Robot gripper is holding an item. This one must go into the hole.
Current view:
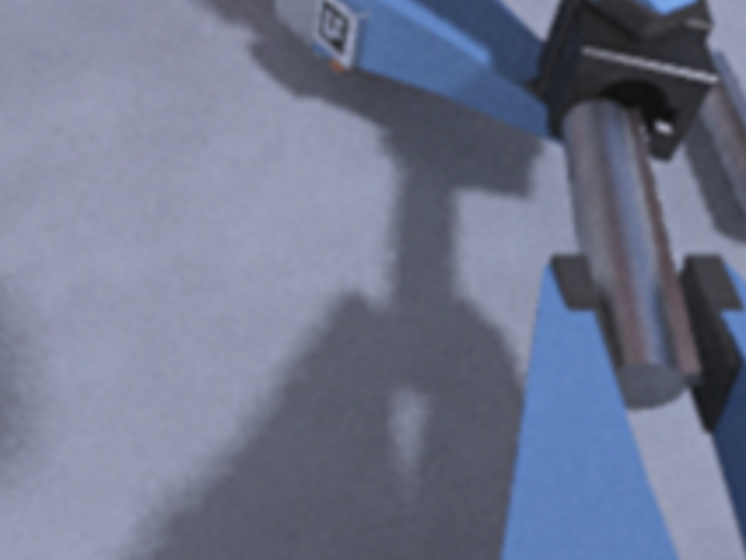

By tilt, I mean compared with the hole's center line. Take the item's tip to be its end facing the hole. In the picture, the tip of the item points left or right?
left

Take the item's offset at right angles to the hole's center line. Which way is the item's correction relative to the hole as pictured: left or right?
Right

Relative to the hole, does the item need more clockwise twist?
Yes.

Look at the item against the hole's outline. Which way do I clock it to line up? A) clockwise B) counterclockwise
A

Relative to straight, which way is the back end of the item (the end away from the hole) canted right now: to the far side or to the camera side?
Far side

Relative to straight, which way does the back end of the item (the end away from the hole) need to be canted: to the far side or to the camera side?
Camera side

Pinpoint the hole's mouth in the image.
[628, 110]

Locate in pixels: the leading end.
[595, 126]

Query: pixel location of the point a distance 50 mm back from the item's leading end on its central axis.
[629, 322]

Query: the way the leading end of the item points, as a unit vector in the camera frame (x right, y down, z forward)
[0.06, -0.73, 0.68]

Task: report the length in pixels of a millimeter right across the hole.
5.0

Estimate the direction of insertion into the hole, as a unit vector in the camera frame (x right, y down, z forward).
[0.13, -0.70, 0.70]

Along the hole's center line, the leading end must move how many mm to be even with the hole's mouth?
4.6 mm

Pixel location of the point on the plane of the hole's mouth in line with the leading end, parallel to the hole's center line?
[594, 112]

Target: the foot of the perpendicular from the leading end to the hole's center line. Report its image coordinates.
[630, 123]

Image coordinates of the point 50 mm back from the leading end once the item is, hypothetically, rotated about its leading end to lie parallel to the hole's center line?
[610, 314]

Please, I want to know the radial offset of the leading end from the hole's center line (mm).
7.0 mm
